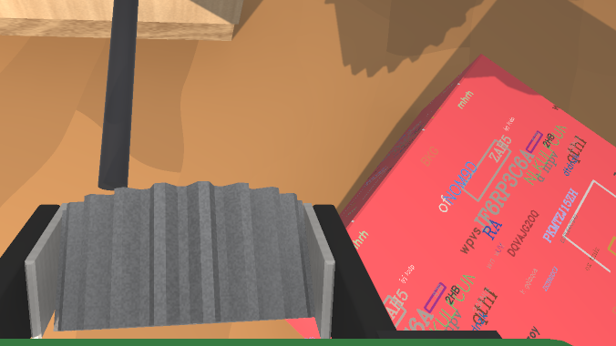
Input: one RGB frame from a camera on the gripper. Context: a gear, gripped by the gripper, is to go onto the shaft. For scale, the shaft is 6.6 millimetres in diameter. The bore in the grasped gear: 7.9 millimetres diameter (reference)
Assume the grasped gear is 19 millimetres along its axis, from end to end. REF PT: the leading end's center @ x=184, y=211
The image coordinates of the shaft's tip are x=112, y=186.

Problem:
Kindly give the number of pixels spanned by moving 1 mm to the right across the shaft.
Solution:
4.6

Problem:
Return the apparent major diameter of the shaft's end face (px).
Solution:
30 px

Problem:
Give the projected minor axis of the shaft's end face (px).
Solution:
8 px

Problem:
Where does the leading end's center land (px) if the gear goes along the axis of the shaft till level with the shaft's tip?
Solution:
x=184, y=163

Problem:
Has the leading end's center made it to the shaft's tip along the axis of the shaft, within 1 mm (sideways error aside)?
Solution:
no

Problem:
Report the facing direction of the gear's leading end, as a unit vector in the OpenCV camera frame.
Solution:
[-0.05, -0.91, 0.42]

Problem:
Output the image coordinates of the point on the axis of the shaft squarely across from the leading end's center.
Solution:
x=109, y=229

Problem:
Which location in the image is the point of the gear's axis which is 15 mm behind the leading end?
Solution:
x=186, y=297

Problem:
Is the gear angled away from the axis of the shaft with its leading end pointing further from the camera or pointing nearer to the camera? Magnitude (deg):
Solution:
nearer, 2 deg

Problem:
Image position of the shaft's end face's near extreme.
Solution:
x=112, y=182

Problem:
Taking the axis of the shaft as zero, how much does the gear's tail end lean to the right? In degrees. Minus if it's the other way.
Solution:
2

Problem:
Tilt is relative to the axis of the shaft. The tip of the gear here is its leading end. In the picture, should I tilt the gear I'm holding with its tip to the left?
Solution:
No

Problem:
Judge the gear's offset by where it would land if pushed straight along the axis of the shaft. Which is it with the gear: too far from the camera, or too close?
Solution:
Too close to the camera, 16.7 mm.

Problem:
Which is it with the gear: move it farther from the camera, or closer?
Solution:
Move it farther from the camera, 16.7 mm.

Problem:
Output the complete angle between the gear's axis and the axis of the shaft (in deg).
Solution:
3 deg
